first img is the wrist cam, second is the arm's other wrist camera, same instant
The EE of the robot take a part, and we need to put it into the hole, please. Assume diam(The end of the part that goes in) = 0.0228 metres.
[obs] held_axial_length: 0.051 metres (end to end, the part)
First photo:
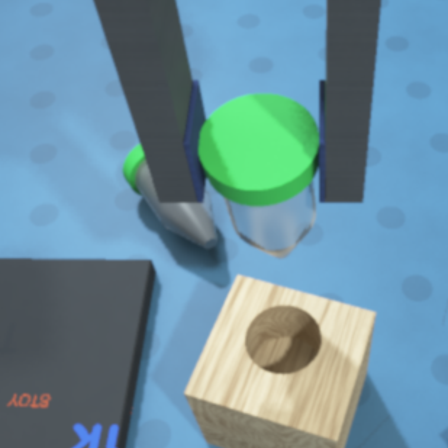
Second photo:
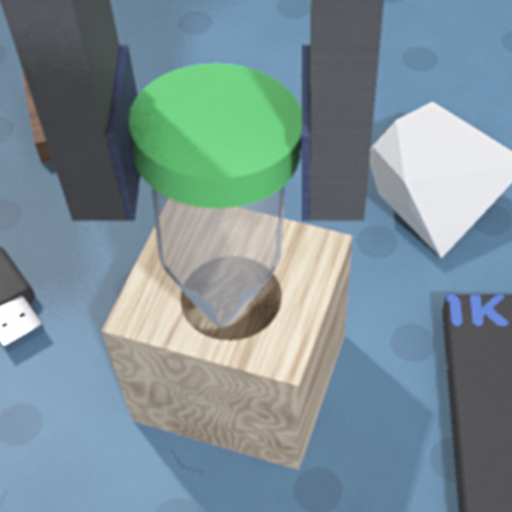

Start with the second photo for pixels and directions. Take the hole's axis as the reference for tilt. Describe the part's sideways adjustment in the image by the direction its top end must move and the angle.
Left, 4°
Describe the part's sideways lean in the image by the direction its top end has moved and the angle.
Right, 4°
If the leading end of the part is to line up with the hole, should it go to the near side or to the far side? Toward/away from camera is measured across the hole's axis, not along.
far side
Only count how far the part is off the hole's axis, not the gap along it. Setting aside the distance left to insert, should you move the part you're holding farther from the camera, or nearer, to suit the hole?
Farther
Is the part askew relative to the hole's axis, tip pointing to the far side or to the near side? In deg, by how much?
near side, 5 degrees
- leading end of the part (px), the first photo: (281, 250)
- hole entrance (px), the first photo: (283, 338)
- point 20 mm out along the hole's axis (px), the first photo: (280, 306)
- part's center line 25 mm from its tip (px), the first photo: (271, 203)
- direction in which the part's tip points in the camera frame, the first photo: [0.05, 0.46, 0.88]
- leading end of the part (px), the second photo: (222, 315)
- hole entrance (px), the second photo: (231, 297)
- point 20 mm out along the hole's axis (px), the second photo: (225, 244)
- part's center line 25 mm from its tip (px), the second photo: (219, 230)
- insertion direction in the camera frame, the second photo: [0.00, 0.54, 0.84]
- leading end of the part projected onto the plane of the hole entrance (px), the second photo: (228, 366)
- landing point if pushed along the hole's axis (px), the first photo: (284, 286)
